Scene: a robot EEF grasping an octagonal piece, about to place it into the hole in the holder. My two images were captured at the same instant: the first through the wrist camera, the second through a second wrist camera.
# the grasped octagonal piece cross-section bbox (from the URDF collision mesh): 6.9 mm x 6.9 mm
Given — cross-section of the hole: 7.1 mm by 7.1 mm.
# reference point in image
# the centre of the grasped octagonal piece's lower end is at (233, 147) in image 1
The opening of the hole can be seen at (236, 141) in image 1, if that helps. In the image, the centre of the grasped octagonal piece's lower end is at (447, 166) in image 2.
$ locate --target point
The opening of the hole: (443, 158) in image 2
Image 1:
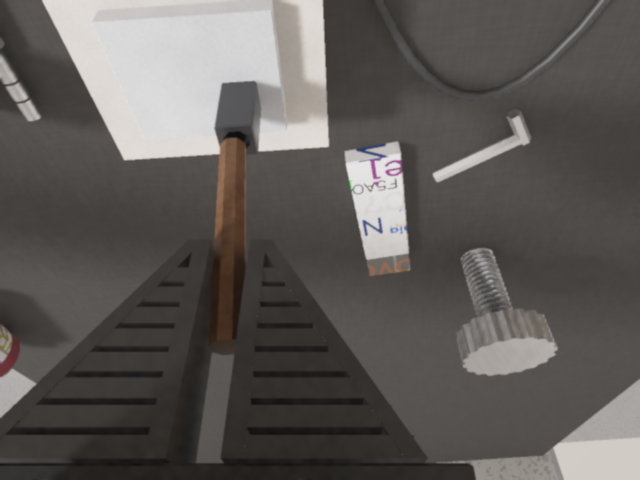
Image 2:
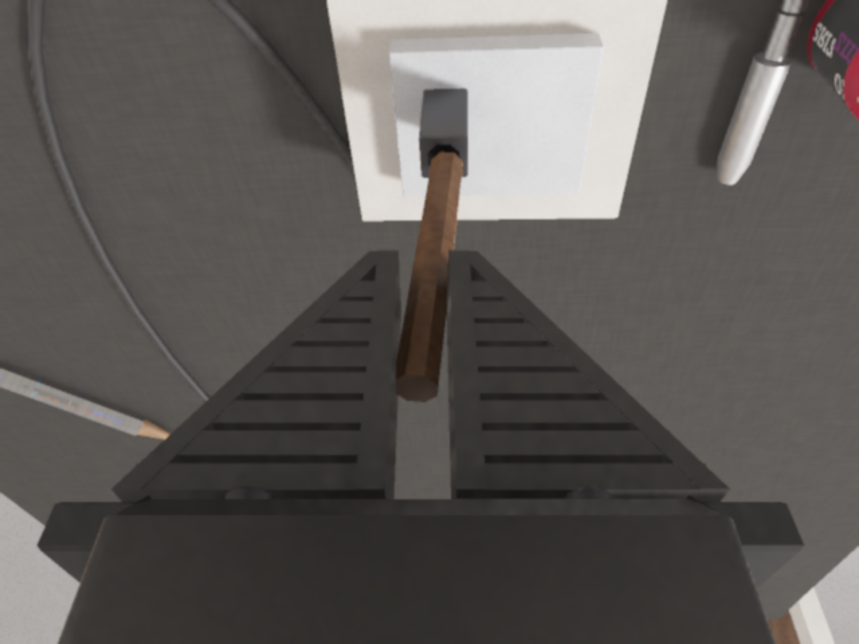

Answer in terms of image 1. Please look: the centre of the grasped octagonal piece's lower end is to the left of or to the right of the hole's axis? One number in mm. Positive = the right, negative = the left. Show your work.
Tip at (233, 147), hole at (236, 141)
Gap along the axis ≈ 3.0 mm
Pushed straight in, it lands at (234, 141)
Its miss has a component of 2.9 px to the left
Scale that way ≈ 3.62 px/mm
Offset = 2.9 / 3.62 = 0.8 mm
Answer: -0.8

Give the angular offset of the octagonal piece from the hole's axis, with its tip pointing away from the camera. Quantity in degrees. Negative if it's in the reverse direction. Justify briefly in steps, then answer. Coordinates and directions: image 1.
Tip at (233, 147)
50 mm back along its center line: (228, 303)
If it were straight, that would be at (214, 304)
The difference has a component of 1.8 px nearer to the camera
At about 2.41 px/mm, that's 1.8 / 2.41 = 0.7 mm
Its rear end leans asin(0.7 / 50) = 1° that way, so its tip points further from the camera
Answer: 1

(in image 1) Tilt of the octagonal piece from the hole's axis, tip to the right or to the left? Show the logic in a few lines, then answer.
Tip at (233, 147)
50 mm back along its center line: (228, 303)
If it were straight, that would be at (214, 304)
The difference has a component of 13.7 px to the right
At about 4.86 px/mm, that's 13.7 / 4.86 = 2.8 mm
Its rear end leans asin(2.8 / 50) = 3° that way, so its tip points to the left
Answer: Left

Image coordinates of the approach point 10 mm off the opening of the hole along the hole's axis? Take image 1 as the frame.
(234, 165)

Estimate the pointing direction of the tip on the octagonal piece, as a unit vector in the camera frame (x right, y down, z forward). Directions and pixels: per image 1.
[-0.10, -0.78, 0.62]

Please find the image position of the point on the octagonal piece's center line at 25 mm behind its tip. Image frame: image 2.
(436, 240)

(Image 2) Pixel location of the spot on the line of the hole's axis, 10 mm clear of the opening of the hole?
(442, 184)

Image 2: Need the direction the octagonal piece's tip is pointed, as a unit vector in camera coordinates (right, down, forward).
[0.10, -0.74, 0.67]

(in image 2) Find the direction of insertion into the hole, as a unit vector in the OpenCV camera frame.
[0.04, -0.74, 0.67]

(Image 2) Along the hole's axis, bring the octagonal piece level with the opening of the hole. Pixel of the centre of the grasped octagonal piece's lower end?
(447, 158)
